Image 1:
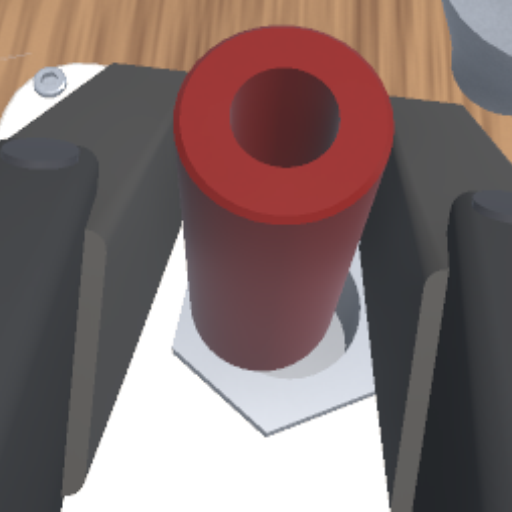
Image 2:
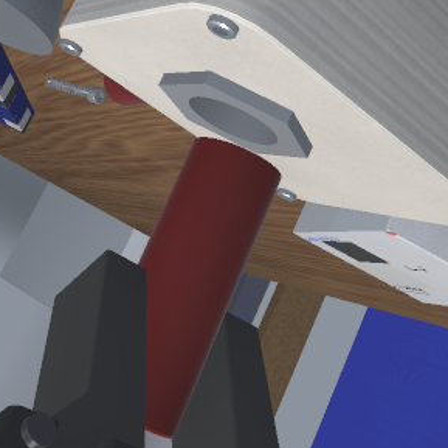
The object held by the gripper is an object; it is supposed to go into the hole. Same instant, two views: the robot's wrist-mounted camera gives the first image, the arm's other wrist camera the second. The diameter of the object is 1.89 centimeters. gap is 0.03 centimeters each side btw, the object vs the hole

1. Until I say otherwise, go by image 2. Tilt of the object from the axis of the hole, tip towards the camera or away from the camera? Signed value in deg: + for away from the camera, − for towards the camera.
2.1
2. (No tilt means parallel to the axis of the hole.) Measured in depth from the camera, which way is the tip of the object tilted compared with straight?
Away from the camera
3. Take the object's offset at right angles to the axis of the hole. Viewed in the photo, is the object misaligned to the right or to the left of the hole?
Right
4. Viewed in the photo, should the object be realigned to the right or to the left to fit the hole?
Left
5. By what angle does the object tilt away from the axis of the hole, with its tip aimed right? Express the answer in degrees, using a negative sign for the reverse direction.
-1.5
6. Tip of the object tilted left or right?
Left
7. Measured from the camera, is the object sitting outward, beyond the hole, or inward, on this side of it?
Outward
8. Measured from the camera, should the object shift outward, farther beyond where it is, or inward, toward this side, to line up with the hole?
Inward
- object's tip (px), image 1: (263, 296)
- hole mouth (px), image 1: (290, 305)
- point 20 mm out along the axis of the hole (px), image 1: (301, 250)
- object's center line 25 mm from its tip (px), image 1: (271, 229)
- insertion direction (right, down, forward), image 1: [-0.12, 0.56, 0.82]
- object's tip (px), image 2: (237, 160)
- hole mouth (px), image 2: (232, 121)
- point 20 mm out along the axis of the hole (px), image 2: (190, 211)
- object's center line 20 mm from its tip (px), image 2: (196, 252)
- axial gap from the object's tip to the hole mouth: 6.6 mm
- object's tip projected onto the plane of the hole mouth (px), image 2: (250, 131)
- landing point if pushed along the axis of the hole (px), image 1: (260, 312)
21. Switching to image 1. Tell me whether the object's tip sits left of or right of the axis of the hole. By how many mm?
3.7 mm left
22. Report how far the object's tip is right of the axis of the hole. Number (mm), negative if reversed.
-3.7
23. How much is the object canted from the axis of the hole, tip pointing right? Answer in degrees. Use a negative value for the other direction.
0.1
